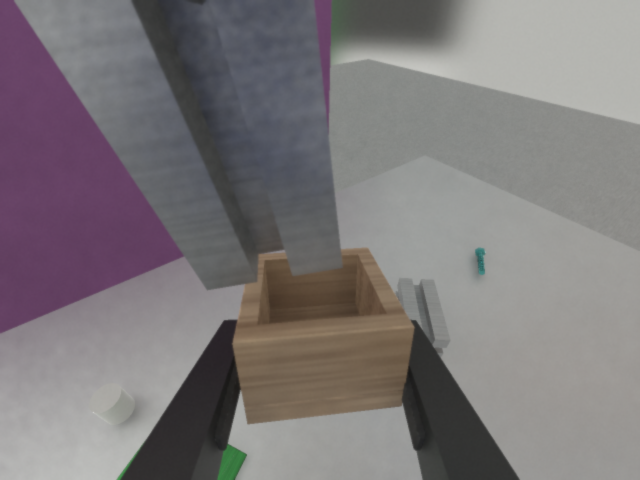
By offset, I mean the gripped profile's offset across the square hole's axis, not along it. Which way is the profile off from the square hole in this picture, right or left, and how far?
Left, 10 mm
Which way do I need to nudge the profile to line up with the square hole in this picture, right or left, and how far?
Right, 10 mm
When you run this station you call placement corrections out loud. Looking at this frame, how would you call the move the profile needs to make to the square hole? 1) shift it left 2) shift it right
2
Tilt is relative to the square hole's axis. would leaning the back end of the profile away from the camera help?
yes
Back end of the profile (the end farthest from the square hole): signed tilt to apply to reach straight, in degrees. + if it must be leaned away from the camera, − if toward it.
18.7°
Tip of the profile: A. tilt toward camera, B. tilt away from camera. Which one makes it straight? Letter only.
A
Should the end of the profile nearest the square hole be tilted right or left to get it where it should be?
left
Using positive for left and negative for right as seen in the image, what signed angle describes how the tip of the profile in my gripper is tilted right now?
-8.2°
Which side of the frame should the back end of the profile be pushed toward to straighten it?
Right
